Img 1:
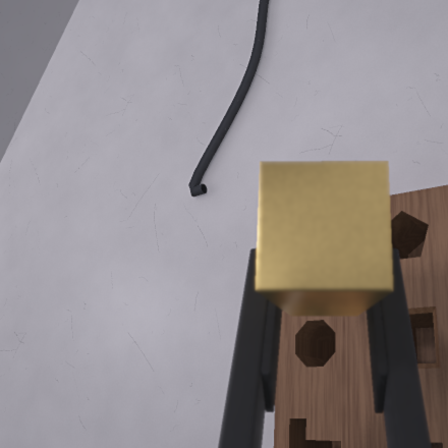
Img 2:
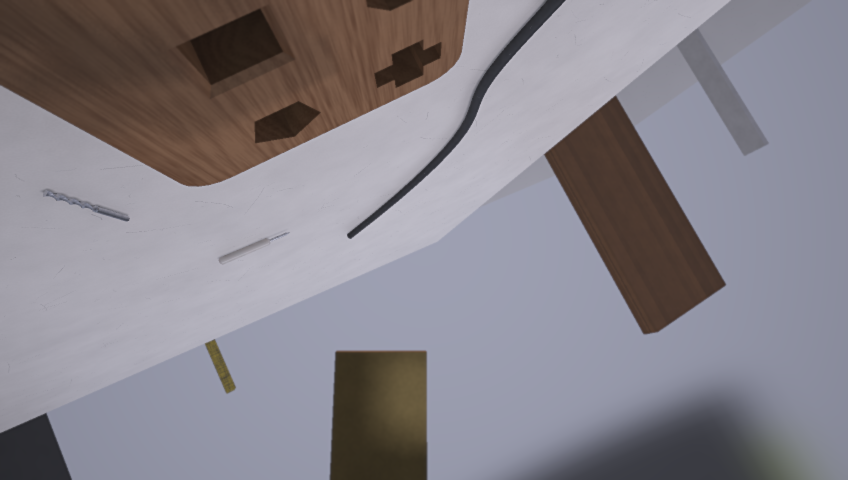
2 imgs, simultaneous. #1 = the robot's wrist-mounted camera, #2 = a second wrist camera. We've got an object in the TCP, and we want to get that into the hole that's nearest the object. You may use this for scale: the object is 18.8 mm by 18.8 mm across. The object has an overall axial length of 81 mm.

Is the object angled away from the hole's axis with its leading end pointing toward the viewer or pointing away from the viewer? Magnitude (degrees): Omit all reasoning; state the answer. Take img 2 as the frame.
away, 5°
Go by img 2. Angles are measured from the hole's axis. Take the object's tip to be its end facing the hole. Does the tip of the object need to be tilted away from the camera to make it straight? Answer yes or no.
no
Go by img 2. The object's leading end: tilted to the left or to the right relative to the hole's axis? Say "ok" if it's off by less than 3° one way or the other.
right
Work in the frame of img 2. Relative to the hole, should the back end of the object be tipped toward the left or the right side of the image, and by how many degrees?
Toward the right side, 27 degrees
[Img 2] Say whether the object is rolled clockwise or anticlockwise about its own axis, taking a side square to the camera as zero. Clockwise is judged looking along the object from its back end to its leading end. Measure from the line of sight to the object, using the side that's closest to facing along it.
anticlockwise
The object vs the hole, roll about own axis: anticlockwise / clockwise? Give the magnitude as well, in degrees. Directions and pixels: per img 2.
clockwise, 2°
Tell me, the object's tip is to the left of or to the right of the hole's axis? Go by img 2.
right
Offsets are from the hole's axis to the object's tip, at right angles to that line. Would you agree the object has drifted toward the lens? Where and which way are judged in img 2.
No
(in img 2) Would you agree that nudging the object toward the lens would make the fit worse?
No
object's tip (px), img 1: (324, 282)
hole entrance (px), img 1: (409, 338)
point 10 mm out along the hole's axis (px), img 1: (400, 335)
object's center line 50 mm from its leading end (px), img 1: (324, 256)
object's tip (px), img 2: (384, 353)
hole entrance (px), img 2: (236, 55)
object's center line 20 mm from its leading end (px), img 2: (382, 449)
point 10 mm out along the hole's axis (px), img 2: (254, 93)
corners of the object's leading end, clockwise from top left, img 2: (335, 350), (427, 350), (426, 355), (348, 355)
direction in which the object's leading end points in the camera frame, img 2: [0.00, -0.96, 0.26]
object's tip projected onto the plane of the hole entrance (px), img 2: (248, 69)
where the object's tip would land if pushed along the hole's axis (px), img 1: (407, 320)
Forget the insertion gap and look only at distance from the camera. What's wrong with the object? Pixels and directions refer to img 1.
Too far from the camera.
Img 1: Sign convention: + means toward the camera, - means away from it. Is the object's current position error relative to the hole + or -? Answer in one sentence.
The error is -.
